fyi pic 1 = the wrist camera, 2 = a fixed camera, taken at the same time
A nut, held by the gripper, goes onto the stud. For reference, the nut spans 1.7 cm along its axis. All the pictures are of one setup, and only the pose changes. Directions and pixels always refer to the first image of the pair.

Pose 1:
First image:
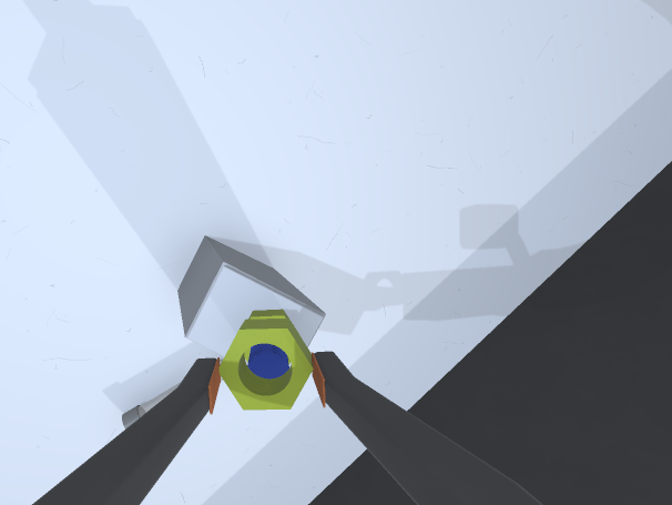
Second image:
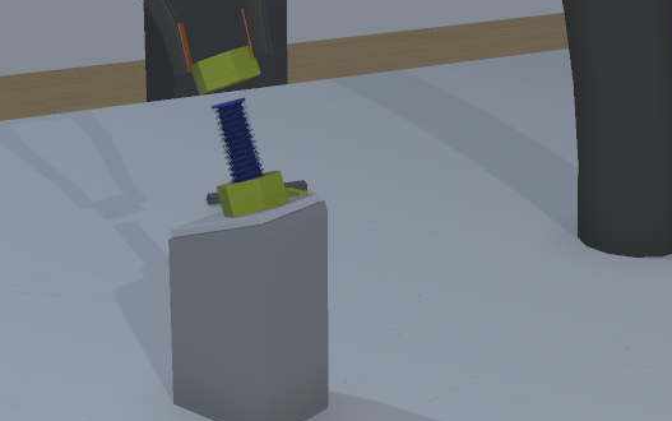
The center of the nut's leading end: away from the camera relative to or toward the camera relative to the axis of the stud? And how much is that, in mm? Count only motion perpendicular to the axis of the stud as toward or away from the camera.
Toward, 11 mm
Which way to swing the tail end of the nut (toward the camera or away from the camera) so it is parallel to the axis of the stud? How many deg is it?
0°
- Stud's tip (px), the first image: [268, 372]
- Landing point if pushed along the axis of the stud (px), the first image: [269, 348]
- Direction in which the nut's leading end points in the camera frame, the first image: [0.06, -0.11, 0.99]

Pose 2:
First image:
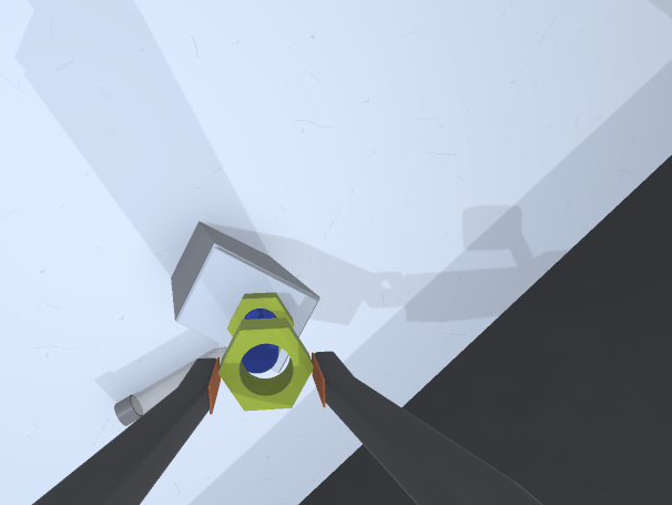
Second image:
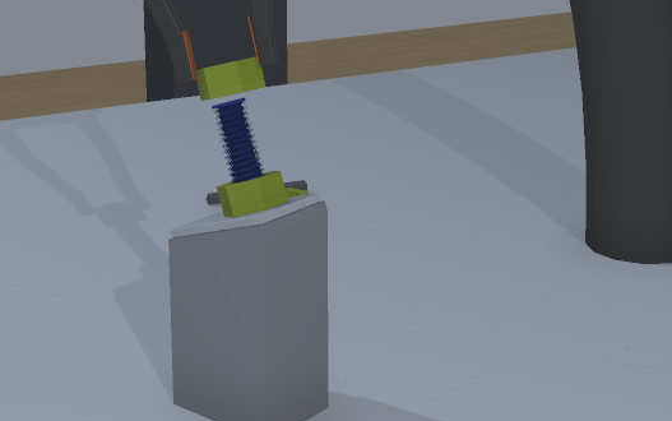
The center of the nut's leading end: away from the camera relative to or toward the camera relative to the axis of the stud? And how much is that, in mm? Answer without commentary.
Toward, 1 mm
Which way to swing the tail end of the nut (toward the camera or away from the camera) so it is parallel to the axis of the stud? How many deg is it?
0°
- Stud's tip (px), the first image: [256, 352]
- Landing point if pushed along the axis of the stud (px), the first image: [265, 352]
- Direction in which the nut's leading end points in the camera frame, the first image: [-0.05, -0.13, 0.99]

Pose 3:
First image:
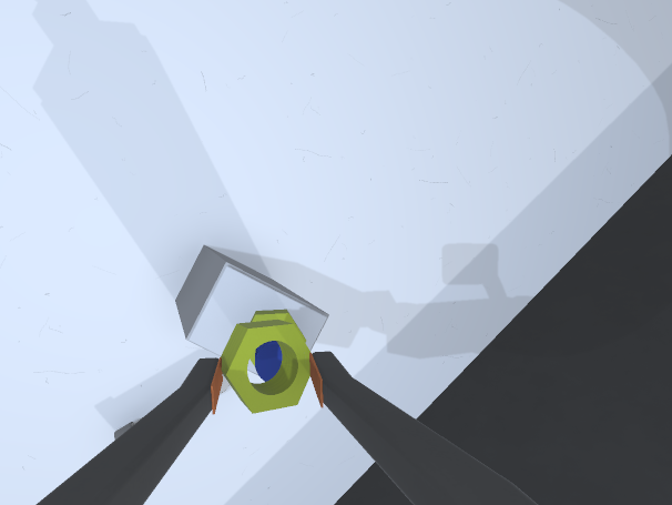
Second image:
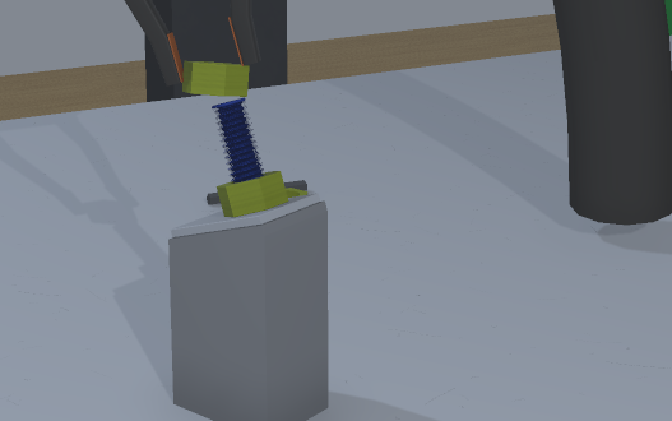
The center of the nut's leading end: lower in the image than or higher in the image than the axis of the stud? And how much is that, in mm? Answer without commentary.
Higher, 4 mm
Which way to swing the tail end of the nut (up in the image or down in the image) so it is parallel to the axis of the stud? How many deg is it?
Down, 2°
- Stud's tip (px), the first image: [276, 363]
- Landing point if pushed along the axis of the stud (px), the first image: [259, 355]
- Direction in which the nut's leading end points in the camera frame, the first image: [-0.36, 0.00, 0.93]

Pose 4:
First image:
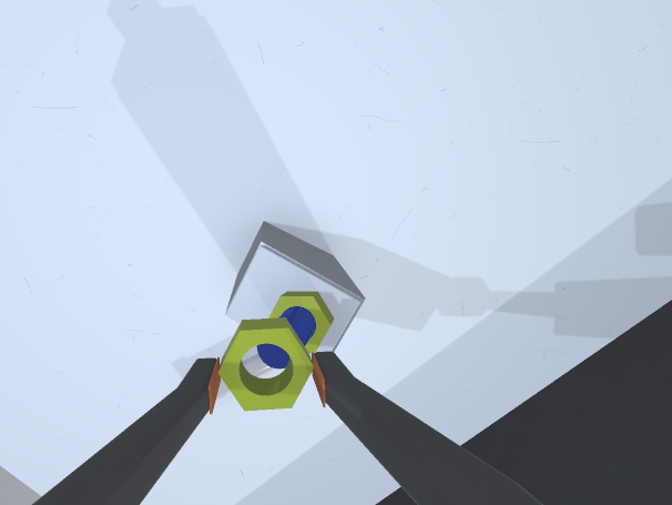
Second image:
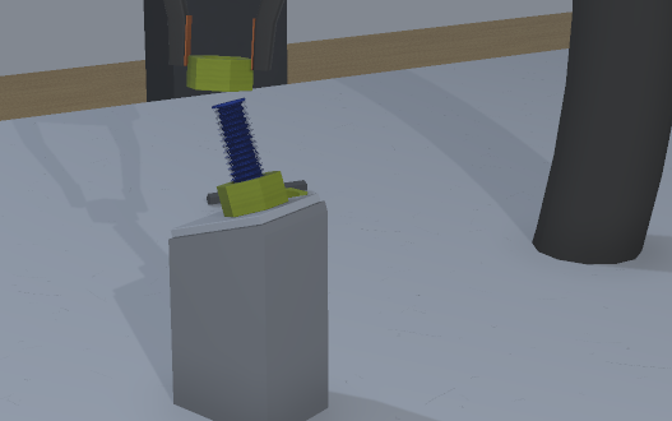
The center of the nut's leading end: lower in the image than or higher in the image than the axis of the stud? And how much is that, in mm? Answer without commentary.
Lower, 1 mm
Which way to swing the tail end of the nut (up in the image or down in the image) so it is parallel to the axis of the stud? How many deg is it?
0°
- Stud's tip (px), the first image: [277, 348]
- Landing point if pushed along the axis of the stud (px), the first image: [270, 349]
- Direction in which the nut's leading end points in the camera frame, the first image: [-0.05, -0.13, 0.99]
